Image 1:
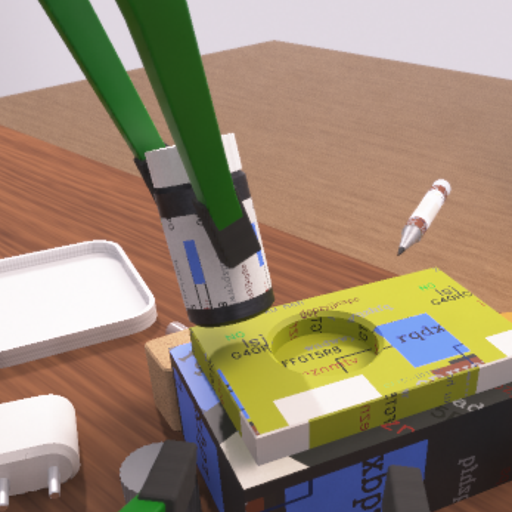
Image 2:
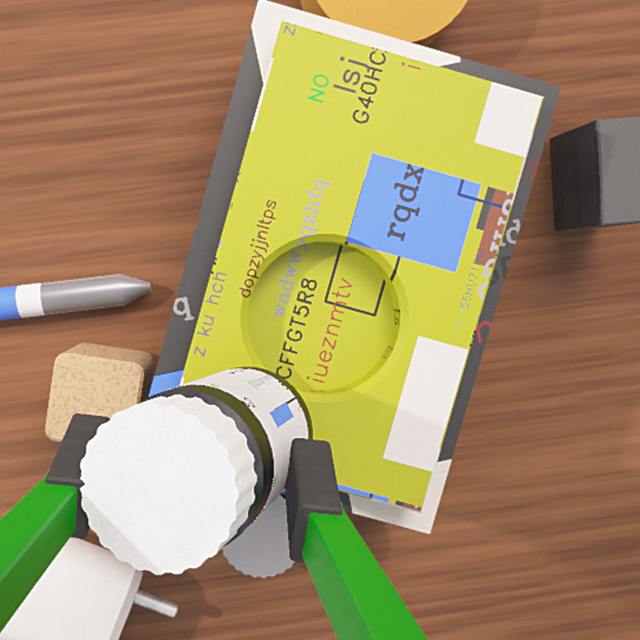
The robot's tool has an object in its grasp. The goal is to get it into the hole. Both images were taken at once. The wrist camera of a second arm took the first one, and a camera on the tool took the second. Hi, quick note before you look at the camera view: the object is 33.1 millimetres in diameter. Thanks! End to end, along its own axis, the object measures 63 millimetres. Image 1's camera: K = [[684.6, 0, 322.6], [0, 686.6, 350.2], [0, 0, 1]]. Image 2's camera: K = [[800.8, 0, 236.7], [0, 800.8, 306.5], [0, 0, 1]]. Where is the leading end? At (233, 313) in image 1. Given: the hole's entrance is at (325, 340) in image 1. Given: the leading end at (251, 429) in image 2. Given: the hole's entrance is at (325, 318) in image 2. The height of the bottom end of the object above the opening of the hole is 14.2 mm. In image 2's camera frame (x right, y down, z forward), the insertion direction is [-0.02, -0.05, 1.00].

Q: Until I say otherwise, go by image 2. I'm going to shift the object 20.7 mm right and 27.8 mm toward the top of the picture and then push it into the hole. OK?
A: Not yet. Tilt the object's tail end 18° right, pivoting on its leading end. Then make that move, and push it straight in.
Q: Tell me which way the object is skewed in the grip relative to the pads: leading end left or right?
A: Right
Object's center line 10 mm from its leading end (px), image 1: (226, 288)
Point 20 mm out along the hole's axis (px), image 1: (324, 295)
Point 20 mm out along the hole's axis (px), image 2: (335, 323)
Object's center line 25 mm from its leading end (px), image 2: (221, 448)
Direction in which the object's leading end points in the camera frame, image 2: [0.29, -0.03, 0.96]
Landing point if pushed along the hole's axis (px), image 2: (249, 419)
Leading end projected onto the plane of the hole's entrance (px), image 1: (236, 345)
